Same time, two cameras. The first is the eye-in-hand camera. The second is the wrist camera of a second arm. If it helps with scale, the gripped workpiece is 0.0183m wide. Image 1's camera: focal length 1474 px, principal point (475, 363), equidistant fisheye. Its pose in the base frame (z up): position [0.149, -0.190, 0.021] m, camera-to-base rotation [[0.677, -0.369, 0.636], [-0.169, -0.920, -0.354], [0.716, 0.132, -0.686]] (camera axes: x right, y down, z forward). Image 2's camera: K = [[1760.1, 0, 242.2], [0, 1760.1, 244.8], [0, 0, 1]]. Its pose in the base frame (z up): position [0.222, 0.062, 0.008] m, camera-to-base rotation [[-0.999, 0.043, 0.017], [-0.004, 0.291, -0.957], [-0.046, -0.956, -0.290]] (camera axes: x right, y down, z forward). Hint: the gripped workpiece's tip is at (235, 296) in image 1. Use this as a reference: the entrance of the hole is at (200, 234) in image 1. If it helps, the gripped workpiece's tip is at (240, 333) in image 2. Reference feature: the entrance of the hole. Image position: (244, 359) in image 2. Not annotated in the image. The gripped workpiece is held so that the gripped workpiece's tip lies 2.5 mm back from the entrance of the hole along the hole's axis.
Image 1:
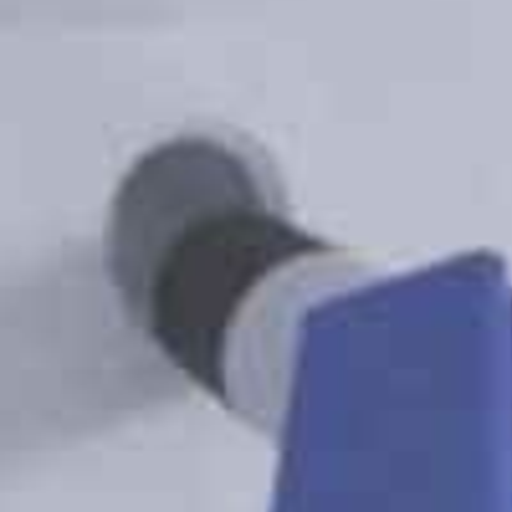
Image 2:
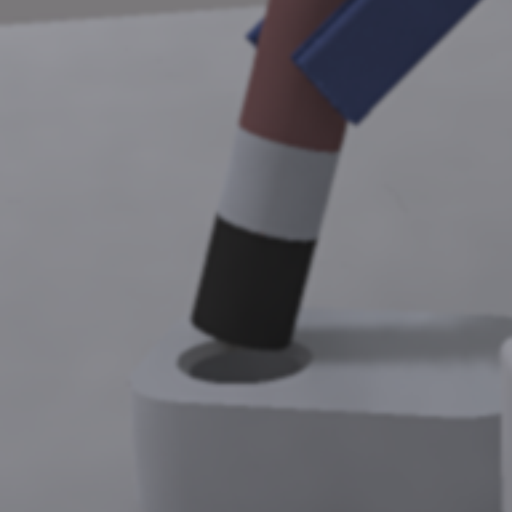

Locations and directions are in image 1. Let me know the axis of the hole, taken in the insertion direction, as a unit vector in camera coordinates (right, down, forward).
[-0.72, -0.13, 0.69]
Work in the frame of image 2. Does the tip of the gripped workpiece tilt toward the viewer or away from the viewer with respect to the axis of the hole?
toward
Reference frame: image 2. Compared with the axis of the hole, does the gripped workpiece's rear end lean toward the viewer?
no
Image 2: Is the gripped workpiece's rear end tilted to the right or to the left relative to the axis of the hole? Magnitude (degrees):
right, 16.3°
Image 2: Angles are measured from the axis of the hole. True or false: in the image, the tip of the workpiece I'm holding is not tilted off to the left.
False
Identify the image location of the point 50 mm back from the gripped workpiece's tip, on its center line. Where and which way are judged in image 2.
(309, 59)
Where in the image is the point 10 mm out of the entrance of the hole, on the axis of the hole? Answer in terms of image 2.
(242, 304)
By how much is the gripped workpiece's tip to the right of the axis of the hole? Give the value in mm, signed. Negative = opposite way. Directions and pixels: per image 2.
-1
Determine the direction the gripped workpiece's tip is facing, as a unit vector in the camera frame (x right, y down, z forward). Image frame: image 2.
[-0.24, 0.94, 0.23]
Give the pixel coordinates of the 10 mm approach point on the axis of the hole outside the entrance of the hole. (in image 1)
(261, 241)
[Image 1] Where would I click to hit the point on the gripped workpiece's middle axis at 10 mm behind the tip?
(274, 322)
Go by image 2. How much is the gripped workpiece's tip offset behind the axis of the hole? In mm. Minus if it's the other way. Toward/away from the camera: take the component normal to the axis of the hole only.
7
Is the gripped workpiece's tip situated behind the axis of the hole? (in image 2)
yes
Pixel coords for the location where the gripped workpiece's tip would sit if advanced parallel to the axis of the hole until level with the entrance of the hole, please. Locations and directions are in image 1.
(220, 294)
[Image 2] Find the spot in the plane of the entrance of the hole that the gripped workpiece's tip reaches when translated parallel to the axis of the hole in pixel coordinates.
(240, 346)
